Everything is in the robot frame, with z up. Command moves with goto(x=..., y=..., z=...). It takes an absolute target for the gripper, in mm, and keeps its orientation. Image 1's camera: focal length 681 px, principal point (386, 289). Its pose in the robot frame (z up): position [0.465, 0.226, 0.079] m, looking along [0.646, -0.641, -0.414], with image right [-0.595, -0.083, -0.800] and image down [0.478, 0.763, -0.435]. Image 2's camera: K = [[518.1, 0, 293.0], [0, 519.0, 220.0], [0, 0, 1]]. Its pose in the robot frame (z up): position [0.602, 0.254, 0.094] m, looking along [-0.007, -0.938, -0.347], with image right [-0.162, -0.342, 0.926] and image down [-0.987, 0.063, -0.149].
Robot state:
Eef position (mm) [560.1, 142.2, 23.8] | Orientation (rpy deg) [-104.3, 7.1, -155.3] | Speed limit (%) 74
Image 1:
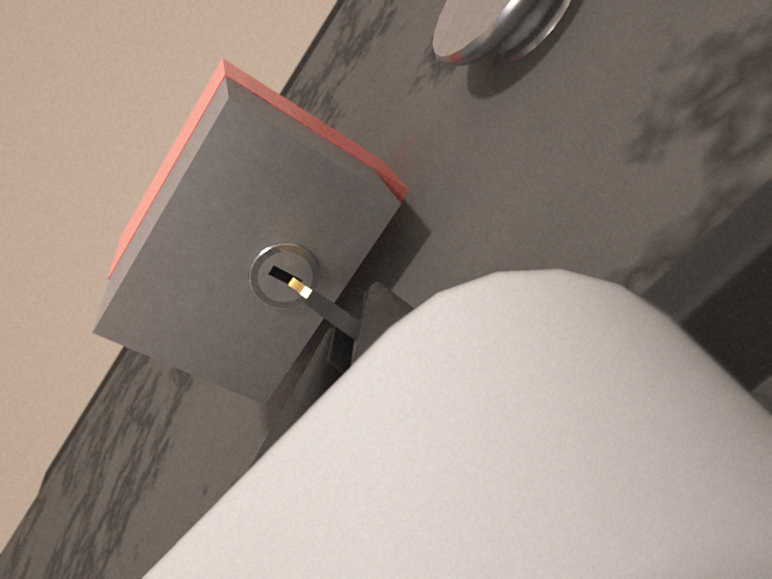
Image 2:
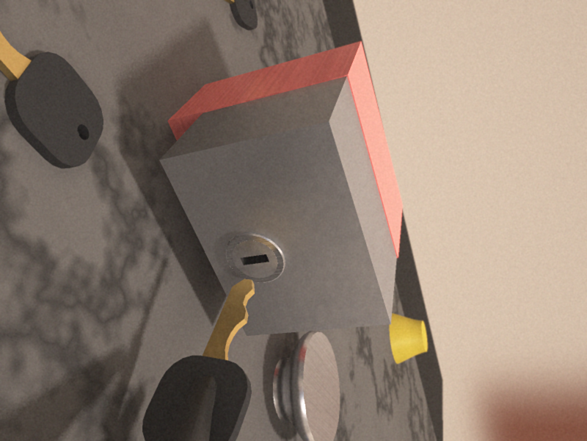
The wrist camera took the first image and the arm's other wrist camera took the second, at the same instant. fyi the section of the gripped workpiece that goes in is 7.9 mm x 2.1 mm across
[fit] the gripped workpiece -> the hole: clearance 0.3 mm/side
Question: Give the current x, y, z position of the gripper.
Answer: [560.1, 142.2, 23.8]
